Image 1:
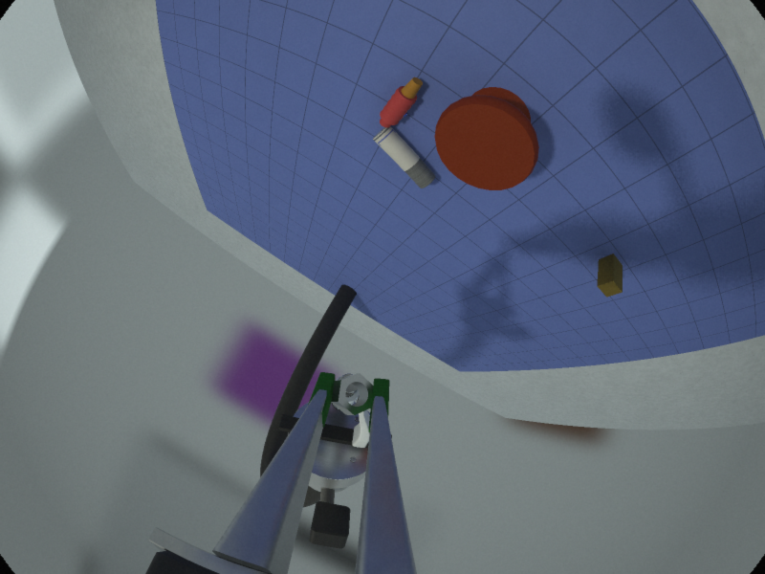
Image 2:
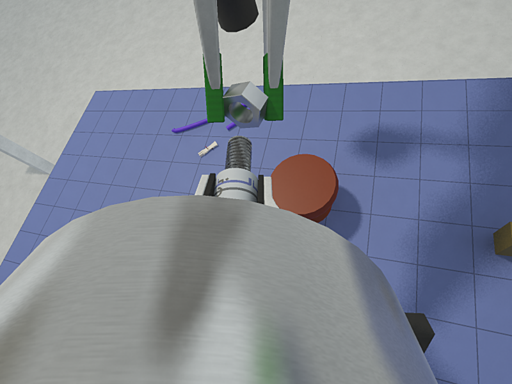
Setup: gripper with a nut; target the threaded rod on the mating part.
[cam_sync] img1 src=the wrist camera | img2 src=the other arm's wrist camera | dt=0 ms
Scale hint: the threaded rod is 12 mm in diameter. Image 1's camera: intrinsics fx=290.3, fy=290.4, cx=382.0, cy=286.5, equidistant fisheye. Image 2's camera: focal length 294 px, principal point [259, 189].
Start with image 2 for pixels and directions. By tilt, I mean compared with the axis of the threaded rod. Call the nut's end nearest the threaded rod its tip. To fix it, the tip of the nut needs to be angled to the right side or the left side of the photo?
It needs to be angled to the right side.
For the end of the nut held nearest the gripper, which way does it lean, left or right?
right
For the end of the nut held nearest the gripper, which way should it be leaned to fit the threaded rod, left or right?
left
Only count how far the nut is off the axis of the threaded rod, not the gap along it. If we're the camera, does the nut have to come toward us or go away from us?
away from us
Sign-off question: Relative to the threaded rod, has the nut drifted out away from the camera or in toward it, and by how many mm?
In toward the camera, 8.6 mm
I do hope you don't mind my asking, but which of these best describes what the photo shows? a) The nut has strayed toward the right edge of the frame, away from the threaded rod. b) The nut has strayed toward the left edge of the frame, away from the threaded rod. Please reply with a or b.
b
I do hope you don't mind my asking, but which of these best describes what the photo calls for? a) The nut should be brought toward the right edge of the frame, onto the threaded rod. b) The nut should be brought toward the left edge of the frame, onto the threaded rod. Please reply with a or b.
a
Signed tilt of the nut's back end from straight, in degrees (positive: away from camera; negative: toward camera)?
-3°
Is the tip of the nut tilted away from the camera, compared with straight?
Yes
